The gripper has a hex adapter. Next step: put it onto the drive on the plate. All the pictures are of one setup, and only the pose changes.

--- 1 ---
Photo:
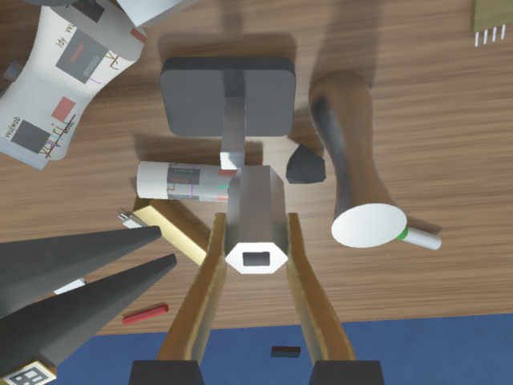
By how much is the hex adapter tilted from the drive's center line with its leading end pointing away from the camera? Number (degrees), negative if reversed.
0

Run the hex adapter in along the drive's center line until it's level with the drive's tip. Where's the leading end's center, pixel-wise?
[256, 171]

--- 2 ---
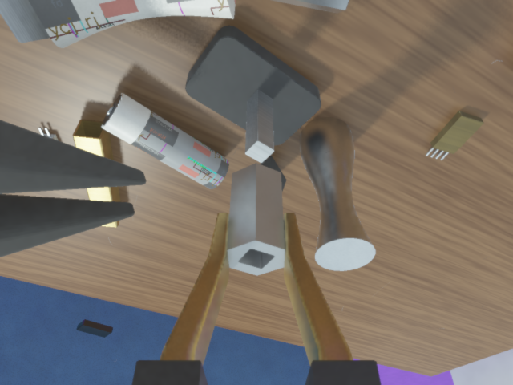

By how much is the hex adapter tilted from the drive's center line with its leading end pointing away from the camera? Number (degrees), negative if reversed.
0

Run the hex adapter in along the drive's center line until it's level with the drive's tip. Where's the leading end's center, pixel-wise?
[257, 154]

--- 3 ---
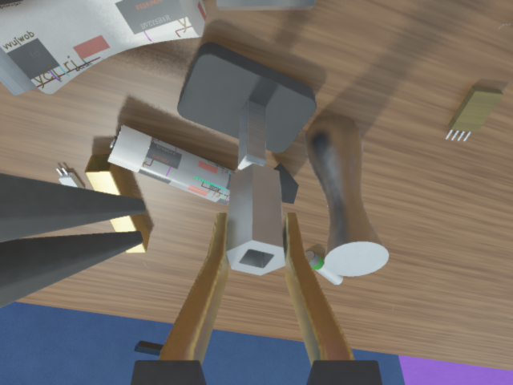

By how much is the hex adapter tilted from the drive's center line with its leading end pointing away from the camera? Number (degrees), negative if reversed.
0

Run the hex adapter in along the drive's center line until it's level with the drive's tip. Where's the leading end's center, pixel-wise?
[256, 166]

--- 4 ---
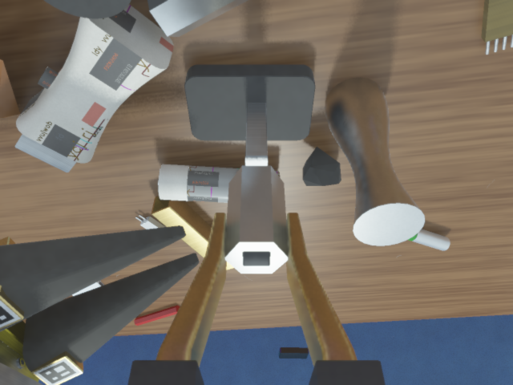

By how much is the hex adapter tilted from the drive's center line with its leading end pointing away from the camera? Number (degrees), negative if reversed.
0

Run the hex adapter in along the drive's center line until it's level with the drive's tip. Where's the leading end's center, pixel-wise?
[256, 163]

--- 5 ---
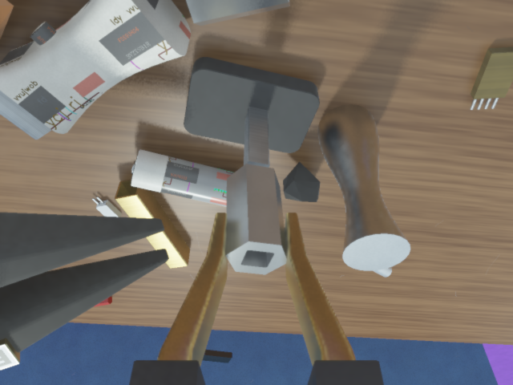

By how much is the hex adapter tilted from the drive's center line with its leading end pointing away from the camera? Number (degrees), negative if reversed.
0

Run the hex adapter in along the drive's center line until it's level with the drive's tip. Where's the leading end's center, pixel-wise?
[253, 169]
